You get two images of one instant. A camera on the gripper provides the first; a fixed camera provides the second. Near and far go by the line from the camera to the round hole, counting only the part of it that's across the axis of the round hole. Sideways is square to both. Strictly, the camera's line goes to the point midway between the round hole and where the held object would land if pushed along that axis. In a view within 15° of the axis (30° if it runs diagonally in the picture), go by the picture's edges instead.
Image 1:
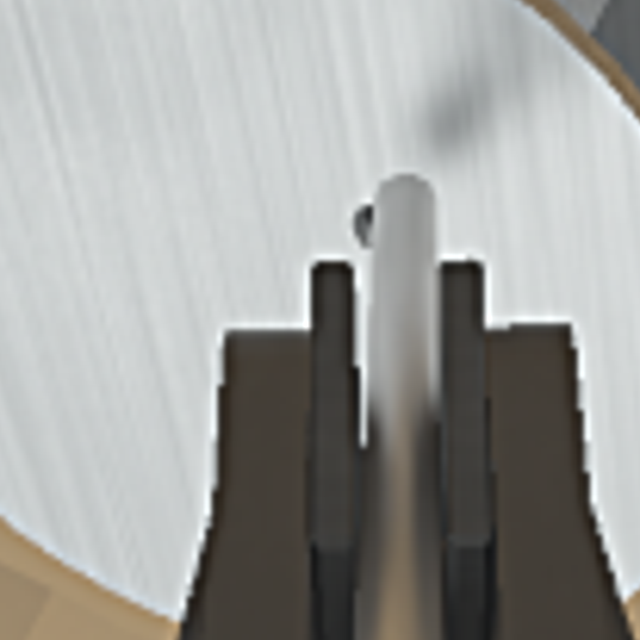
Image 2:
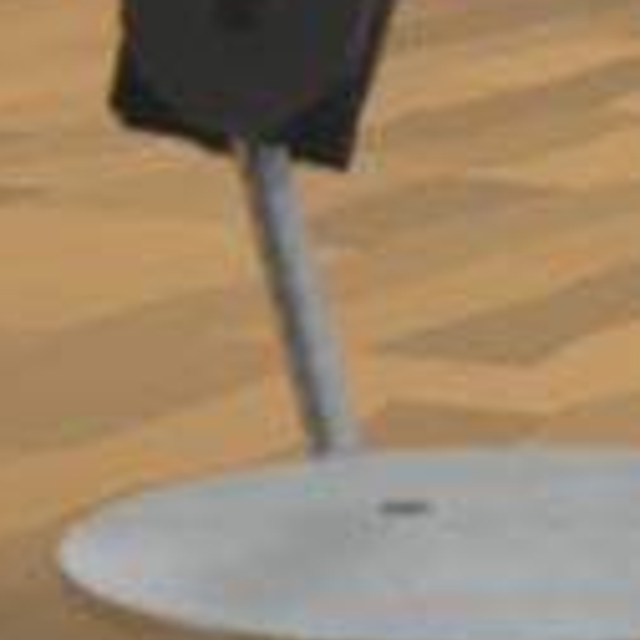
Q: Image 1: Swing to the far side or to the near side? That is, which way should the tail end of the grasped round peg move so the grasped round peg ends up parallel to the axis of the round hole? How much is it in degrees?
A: 20° to the far side
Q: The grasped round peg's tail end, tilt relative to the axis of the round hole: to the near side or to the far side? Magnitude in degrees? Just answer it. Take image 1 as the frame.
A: 20° to the near side
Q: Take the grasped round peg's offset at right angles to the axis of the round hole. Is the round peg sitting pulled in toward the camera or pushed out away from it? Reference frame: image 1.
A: Pulled in toward the camera, 6.4 mm.
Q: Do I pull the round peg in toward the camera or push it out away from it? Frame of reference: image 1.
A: Push it out away from the camera, 6.4 mm.
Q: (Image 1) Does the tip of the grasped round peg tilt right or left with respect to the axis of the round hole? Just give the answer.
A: Left
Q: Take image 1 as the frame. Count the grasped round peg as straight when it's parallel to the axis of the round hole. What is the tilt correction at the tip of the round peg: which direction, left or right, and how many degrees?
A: Right, 11°
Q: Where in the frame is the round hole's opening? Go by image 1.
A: (383, 230)
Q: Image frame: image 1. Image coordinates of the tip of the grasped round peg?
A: (405, 202)
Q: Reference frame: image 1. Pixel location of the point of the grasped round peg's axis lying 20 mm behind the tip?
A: (403, 340)
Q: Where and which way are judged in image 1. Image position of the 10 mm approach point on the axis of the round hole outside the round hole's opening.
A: (334, 319)
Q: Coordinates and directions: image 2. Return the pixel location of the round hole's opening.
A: (404, 507)
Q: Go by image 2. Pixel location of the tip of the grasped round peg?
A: (335, 456)
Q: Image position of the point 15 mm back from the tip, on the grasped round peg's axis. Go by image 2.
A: (293, 286)
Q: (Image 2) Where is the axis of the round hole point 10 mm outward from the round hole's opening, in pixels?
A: (400, 392)
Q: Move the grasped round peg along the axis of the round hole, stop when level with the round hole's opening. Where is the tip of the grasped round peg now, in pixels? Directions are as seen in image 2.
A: (337, 500)
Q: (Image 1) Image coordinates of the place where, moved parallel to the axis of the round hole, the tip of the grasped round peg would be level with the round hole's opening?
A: (423, 169)
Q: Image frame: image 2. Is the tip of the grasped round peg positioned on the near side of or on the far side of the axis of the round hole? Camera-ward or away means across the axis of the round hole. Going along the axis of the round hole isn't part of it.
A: Far side
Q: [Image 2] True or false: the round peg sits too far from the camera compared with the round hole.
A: True
